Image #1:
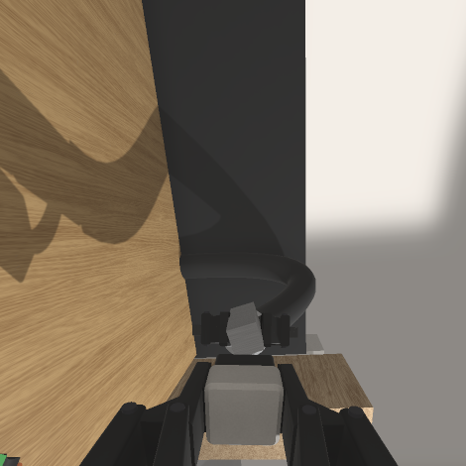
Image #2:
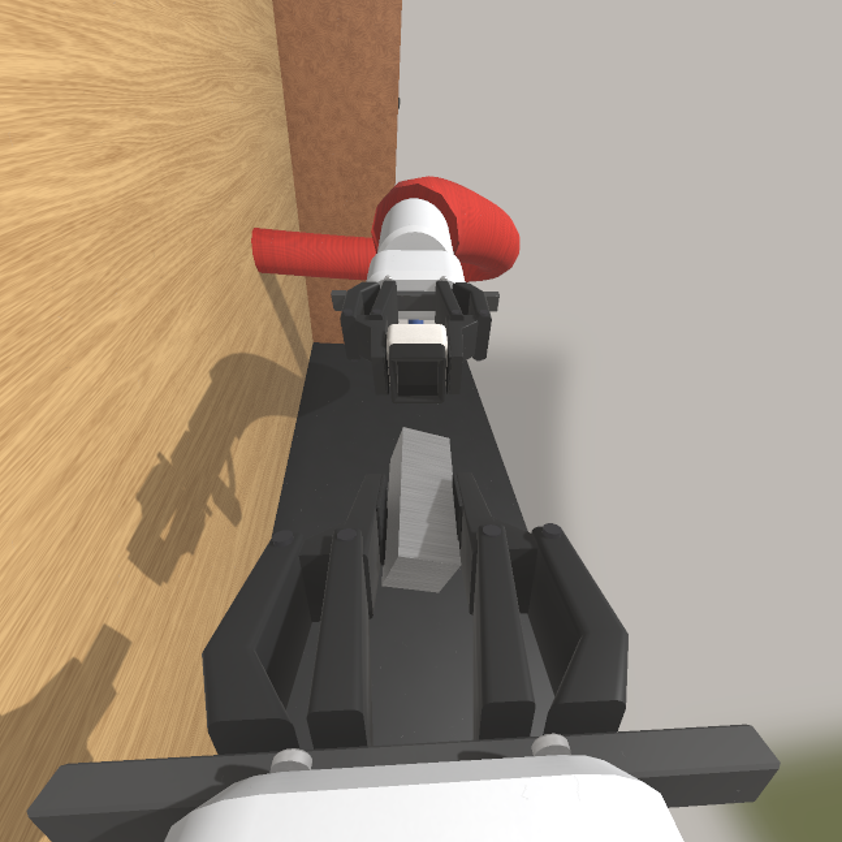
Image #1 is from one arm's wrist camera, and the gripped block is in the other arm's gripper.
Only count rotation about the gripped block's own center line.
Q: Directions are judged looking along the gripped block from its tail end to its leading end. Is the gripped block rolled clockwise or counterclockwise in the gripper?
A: clockwise
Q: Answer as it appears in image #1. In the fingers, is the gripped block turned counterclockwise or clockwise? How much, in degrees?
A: counterclockwise, 19°
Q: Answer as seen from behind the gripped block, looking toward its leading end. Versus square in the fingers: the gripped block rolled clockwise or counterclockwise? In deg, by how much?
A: clockwise, 19°
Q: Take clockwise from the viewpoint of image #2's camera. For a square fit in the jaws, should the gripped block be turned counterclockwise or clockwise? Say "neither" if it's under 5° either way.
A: counterclockwise
